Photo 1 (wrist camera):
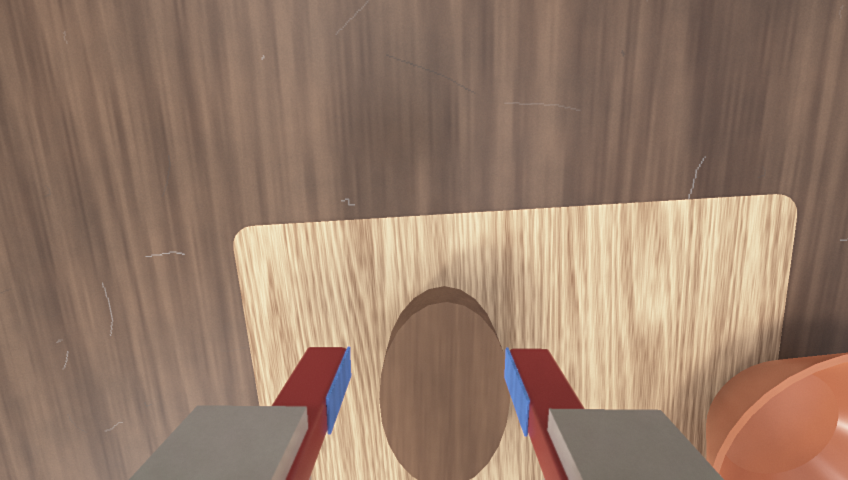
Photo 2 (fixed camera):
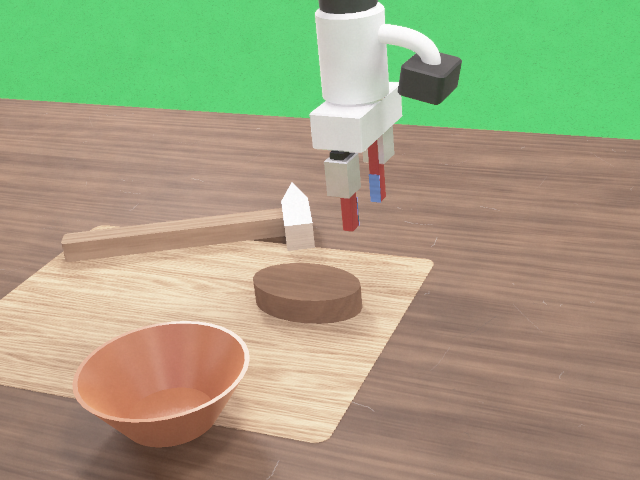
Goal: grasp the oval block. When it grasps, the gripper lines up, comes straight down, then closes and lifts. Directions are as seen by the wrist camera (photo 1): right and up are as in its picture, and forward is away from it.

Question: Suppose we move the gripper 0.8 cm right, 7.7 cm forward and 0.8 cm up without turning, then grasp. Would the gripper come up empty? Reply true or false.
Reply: true
